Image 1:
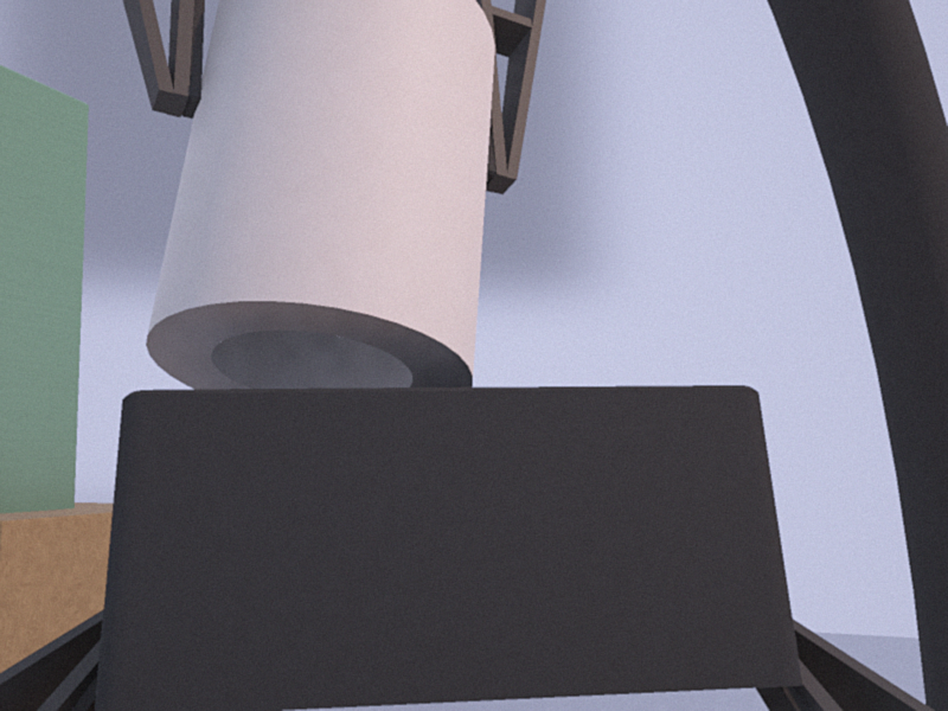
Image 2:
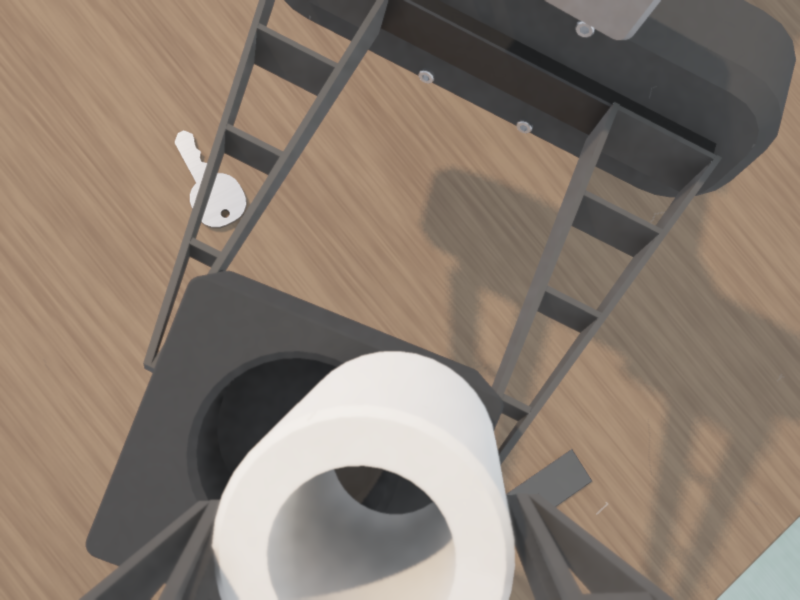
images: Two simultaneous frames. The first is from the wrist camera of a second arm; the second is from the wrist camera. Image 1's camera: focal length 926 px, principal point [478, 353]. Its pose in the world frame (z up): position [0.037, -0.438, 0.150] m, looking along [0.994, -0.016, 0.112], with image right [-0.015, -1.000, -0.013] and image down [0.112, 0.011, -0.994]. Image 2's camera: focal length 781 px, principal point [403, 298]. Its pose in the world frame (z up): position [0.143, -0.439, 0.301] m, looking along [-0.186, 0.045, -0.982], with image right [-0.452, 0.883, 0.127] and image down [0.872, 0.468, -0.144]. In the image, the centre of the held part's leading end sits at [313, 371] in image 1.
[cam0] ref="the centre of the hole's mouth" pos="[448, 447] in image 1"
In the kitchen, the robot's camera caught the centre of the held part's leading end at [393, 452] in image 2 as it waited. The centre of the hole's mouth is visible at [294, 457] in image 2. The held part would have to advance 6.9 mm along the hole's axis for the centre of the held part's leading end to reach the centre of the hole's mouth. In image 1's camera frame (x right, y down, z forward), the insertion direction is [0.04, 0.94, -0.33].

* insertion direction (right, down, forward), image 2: [-0.05, -0.07, 1.00]
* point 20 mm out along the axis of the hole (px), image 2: [283, 490]
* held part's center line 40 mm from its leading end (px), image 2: [367, 535]
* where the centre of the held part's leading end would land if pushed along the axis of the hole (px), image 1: [312, 429]
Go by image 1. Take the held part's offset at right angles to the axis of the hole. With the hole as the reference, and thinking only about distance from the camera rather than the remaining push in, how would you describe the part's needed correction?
Further from the camera
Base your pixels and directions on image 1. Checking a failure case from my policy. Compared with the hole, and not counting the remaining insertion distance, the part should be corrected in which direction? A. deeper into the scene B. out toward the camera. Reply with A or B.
A
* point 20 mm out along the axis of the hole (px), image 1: [444, 297]
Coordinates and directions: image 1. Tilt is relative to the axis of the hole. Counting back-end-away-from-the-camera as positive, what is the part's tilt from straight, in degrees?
3 degrees
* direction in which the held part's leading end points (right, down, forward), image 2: [0.07, -0.07, 1.00]
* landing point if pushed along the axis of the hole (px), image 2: [392, 443]
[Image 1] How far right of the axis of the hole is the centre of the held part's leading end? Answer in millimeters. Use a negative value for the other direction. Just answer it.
-16
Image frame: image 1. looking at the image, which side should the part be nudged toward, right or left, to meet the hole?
right
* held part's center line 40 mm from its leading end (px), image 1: [352, 85]
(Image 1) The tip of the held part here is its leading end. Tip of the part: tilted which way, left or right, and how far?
6° to the left
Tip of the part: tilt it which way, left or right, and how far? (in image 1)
6° to the right
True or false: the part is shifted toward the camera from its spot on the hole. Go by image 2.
True
